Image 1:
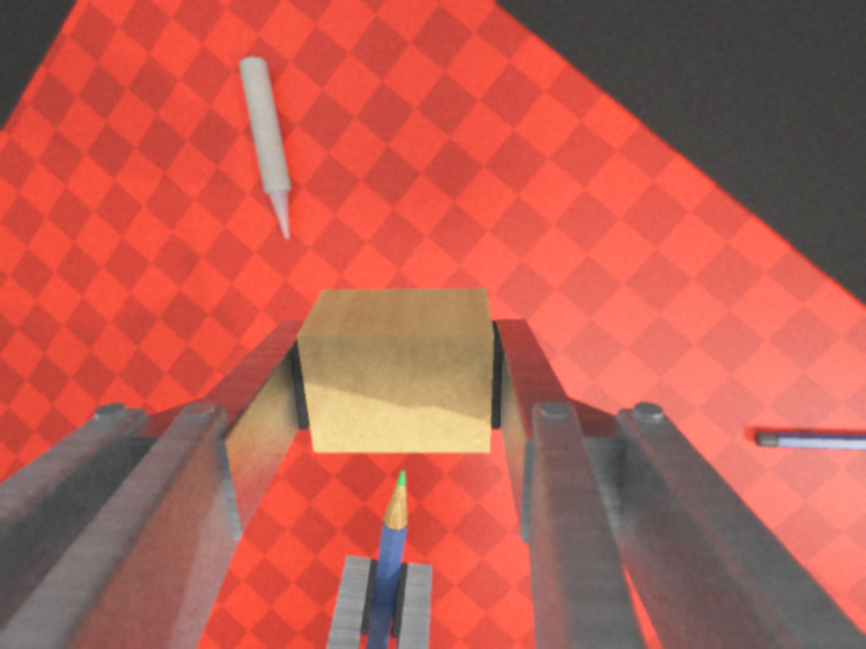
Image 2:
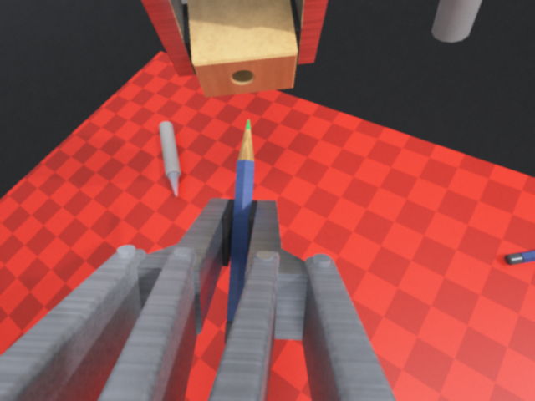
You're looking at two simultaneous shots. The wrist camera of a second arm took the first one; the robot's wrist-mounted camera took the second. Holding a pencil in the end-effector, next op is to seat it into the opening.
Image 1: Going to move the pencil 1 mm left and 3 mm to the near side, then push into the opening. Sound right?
No. Tilt the pencil's rear end 9° right, pivoting on its leading end. Then make that move, and slide it straight in.
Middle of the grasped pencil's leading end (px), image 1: (403, 470)
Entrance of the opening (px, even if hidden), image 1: (397, 423)
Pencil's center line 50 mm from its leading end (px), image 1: (385, 584)
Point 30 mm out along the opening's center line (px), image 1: (402, 505)
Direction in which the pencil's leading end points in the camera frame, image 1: [0.14, -0.89, -0.43]
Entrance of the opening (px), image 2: (243, 77)
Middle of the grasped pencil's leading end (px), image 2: (248, 120)
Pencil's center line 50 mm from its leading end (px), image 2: (241, 230)
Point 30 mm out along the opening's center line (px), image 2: (249, 139)
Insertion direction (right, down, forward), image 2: [-0.12, -0.97, 0.20]
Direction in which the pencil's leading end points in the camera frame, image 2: [0.04, -0.98, 0.20]
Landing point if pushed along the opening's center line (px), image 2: (244, 81)
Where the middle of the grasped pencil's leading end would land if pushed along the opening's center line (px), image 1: (399, 416)
